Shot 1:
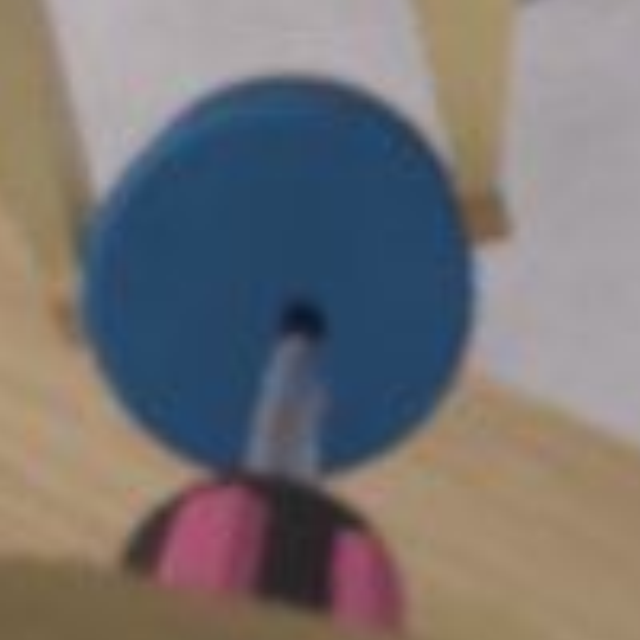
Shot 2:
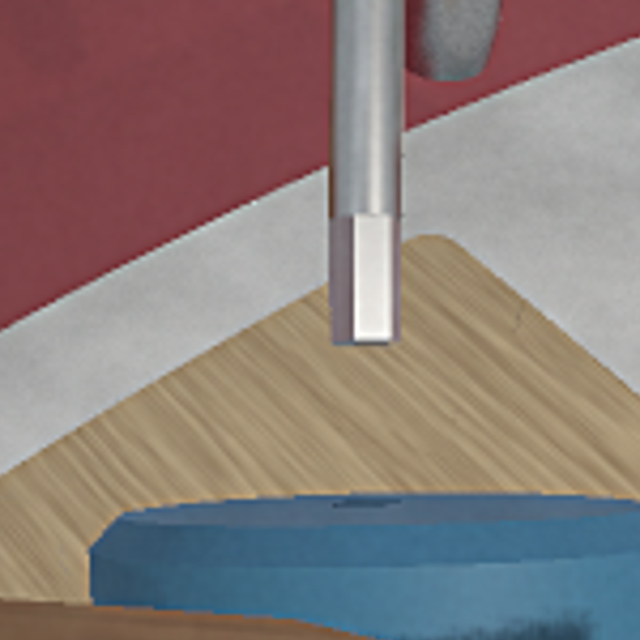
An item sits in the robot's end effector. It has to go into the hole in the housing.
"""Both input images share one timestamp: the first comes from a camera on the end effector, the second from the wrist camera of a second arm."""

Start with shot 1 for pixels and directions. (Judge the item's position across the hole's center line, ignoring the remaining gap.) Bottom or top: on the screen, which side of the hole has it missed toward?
bottom
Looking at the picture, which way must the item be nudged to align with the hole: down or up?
Up
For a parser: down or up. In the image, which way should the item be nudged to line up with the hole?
up
